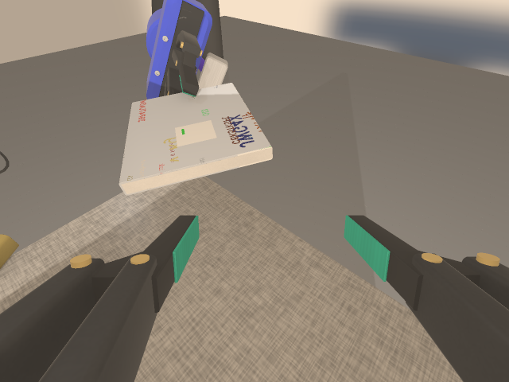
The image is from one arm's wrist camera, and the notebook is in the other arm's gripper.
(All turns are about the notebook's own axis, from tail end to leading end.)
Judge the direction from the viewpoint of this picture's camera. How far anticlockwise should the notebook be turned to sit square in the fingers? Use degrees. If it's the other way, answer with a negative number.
-31.5
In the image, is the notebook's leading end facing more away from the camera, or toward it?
Toward
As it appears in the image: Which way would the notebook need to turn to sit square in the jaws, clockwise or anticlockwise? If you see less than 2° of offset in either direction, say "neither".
Clockwise
